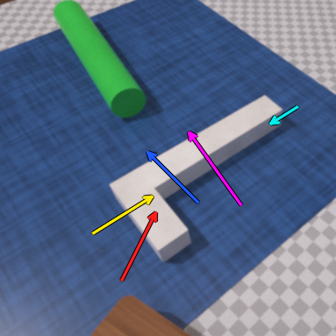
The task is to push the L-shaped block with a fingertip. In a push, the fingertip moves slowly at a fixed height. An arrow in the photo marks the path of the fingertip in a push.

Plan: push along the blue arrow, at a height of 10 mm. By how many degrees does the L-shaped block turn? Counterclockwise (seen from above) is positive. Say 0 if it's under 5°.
-30
